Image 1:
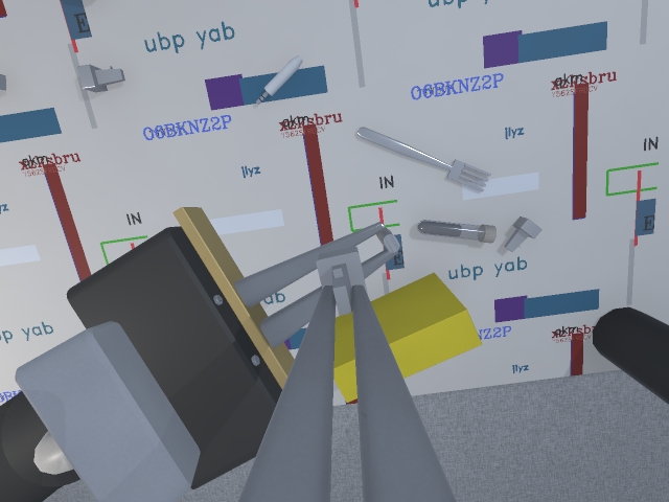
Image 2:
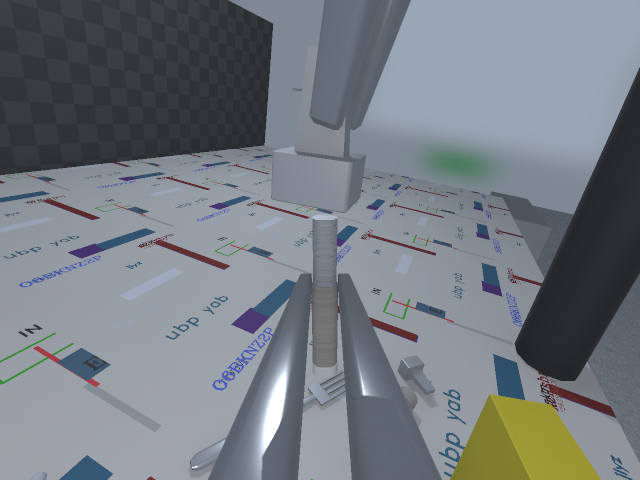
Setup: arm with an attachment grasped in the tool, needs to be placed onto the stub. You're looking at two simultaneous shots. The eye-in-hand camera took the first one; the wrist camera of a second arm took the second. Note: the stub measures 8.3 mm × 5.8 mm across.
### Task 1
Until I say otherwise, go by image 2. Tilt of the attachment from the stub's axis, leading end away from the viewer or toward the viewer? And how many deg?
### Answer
toward, 0.2°
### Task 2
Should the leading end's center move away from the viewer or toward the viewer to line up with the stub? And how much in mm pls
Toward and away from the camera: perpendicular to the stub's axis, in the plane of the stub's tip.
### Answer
away, 23 mm
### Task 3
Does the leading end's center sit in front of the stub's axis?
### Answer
yes
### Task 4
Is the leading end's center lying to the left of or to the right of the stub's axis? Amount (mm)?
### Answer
left, 2 mm
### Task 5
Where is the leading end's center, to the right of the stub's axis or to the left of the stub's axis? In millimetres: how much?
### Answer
left, 2 mm
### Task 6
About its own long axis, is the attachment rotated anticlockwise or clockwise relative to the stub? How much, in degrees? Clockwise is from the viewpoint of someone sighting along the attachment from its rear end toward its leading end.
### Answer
clockwise, 18.2°
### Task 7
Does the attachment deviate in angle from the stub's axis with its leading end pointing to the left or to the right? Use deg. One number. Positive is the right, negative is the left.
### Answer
-5.3
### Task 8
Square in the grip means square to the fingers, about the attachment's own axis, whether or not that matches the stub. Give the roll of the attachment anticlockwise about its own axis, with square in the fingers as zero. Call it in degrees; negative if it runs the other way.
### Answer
11.8
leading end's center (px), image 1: (342, 272)
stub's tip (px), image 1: (391, 243)
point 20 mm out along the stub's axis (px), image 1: (396, 249)
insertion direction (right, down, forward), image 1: [0.06, -0.09, 0.99]
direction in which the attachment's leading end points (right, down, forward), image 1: [0.01, -0.17, 0.99]
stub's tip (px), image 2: (324, 217)
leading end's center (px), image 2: (317, 198)
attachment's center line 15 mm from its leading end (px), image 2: (323, 136)
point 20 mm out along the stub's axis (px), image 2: (324, 155)
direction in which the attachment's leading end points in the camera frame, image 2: [-0.09, 0.93, 0.36]
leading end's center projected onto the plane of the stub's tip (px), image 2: (318, 245)
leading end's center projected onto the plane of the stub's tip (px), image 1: (343, 266)
